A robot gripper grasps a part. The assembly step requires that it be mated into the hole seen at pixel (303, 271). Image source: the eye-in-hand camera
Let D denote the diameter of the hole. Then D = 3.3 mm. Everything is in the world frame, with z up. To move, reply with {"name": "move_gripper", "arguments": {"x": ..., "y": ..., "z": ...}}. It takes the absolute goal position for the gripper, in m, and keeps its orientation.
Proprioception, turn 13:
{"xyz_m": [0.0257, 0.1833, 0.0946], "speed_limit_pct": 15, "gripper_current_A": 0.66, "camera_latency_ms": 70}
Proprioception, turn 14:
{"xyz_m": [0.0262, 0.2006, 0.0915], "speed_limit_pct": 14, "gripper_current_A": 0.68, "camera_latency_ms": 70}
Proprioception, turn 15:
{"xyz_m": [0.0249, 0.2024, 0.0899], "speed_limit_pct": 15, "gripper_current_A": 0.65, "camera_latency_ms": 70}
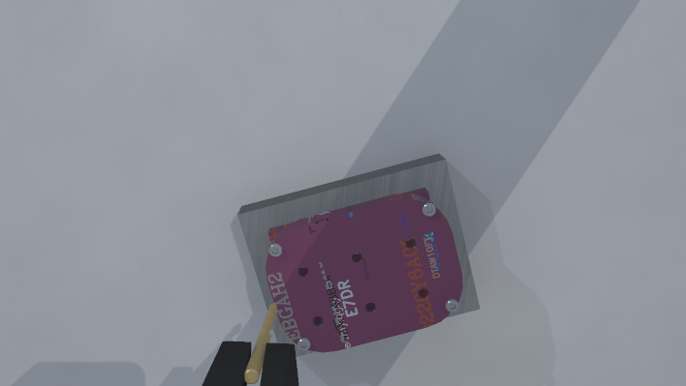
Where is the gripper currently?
[0.0249, 0.2024, 0.0899]
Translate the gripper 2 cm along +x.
{"name": "move_gripper", "arguments": {"x": 0.0449, "y": 0.2024, "z": 0.0899}}
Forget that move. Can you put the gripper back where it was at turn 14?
{"name": "move_gripper", "arguments": {"x": 0.0262, "y": 0.2006, "z": 0.0915}}
